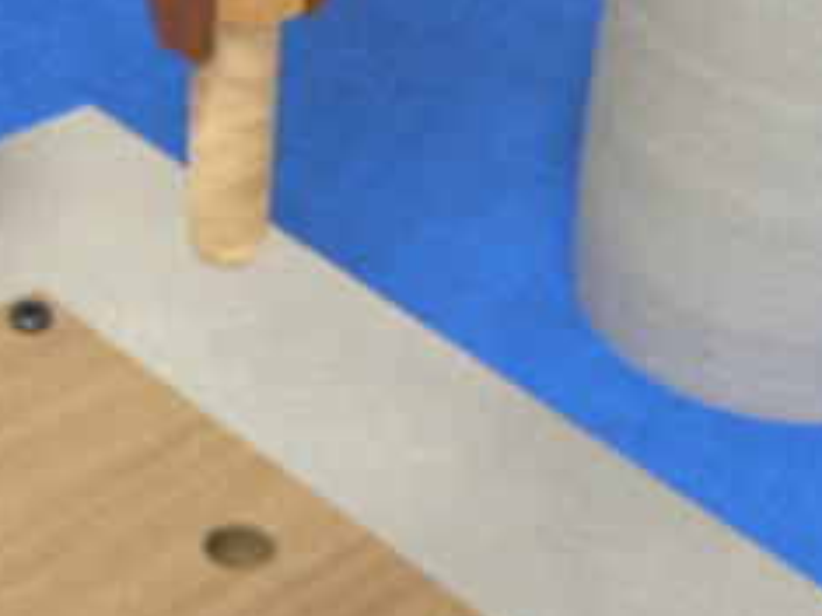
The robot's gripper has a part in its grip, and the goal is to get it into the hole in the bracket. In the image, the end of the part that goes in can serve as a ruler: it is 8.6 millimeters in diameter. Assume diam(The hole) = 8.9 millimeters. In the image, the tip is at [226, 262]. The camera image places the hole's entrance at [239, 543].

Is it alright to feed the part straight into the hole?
No. Move the part 0.0029 m to the right and 0.0074 m nearer to the camera. Then guide it straight in.
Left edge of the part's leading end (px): [208, 261]
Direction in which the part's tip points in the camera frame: [-0.13, 0.69, 0.71]
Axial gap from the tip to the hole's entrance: 0.0353 m
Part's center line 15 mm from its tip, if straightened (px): [230, 141]
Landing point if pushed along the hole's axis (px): [217, 500]
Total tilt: 0°
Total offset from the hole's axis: 0.0080 m
